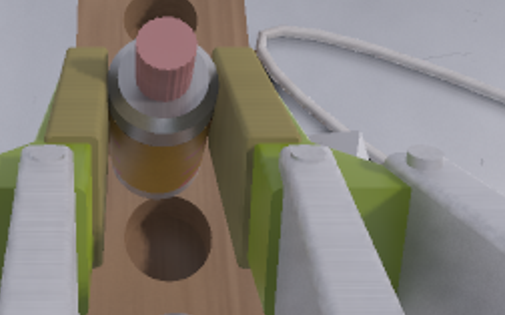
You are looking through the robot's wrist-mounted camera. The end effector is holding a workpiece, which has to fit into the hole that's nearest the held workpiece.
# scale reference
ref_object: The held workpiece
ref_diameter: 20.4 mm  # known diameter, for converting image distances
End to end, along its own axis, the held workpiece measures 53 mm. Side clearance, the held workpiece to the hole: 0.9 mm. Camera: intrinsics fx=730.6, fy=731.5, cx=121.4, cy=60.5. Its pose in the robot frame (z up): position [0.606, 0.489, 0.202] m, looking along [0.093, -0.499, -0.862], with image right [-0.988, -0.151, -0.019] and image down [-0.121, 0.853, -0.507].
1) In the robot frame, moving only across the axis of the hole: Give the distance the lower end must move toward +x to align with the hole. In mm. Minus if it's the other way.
-5.0
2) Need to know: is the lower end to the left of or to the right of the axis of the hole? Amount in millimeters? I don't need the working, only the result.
4.5 mm left
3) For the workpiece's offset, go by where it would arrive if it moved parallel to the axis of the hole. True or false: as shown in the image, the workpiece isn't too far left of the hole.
False
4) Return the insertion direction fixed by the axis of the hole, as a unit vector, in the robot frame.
[0.00, 0.00, -1.00]
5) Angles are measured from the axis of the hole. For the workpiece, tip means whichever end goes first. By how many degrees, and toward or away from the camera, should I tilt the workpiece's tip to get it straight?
2 degrees, toward the camera.
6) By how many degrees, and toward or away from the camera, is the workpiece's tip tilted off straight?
2 degrees, away from the camera.
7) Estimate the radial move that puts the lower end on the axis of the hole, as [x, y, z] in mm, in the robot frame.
[-5.0, 9.2, 0.0]
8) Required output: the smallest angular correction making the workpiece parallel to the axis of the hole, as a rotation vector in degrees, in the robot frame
[2, 1, 0]
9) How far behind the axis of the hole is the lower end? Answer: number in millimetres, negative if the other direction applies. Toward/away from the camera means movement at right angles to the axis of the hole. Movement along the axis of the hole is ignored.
9.4
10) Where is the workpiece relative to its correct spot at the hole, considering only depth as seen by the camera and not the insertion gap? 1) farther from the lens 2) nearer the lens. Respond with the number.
1
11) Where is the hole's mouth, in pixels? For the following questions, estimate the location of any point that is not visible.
(168,237)
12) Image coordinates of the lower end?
(155,158)
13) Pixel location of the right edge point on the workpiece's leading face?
(191,162)
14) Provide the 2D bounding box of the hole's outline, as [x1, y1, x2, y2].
[124, 195, 211, 281]
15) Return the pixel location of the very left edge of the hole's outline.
(124,232)
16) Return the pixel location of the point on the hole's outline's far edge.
(171,195)
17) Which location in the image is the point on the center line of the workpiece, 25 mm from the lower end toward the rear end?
(159,112)
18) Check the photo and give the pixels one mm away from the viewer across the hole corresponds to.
3.9
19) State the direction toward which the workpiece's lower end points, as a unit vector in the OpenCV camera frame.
[0.01, 0.48, 0.88]
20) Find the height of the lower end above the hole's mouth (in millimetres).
27.4
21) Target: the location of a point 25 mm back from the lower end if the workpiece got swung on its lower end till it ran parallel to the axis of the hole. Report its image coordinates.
(158,109)
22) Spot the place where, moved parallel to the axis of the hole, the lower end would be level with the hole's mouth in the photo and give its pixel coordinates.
(153,200)
